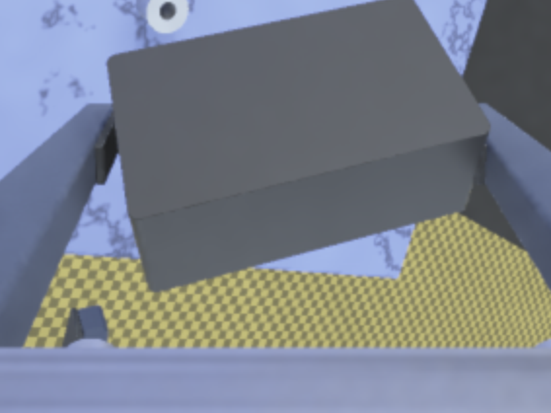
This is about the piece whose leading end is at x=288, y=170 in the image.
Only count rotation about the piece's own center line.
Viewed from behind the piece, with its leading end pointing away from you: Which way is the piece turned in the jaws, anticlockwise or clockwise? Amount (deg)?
15° anticlockwise
